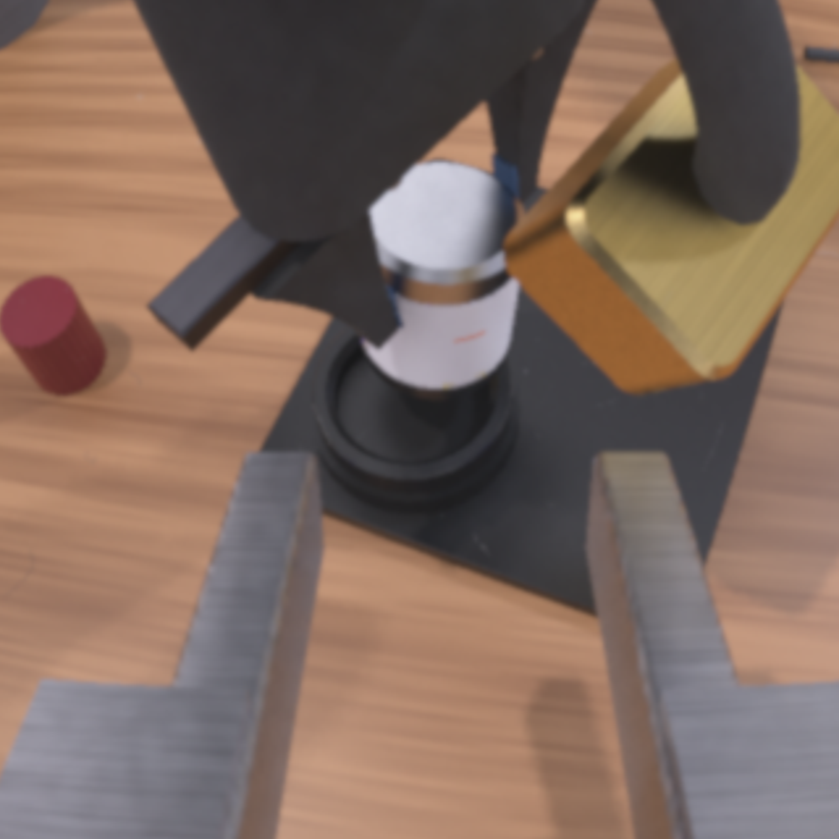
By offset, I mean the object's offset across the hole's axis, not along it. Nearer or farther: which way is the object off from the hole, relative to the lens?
Farther
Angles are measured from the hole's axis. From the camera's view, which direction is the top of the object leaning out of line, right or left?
Right
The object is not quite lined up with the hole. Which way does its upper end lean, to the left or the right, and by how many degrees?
To the right, 5°
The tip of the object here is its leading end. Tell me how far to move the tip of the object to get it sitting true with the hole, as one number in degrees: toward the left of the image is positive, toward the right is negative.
-5°
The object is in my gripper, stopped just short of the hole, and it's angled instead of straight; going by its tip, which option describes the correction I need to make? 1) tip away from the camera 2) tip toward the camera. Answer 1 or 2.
1
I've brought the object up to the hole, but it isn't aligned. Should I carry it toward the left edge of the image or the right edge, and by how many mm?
The left edge, 6.5 mm
